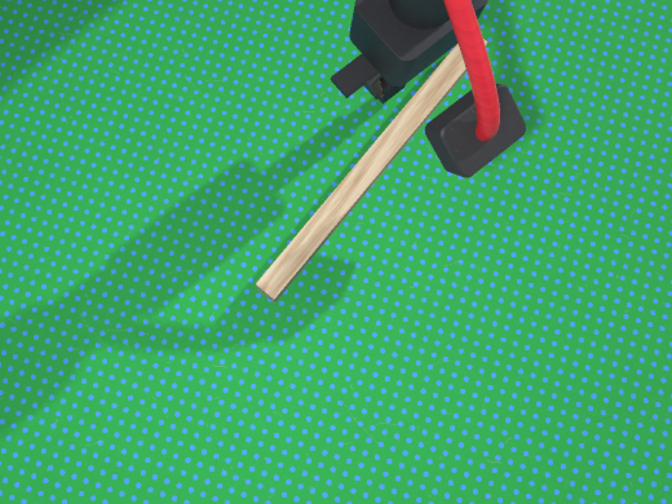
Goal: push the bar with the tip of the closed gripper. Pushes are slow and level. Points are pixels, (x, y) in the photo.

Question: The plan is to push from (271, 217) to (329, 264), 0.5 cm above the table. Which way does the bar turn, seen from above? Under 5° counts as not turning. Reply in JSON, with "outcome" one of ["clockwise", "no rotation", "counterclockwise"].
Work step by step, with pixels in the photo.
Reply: In the photo, it goes mostly right.
The center of mass is at (373, 164).
The push's line passes below the center of mass.
Pushing right, below the center of mass, turns it counterclockwise.
Answer: {"outcome": "counterclockwise"}
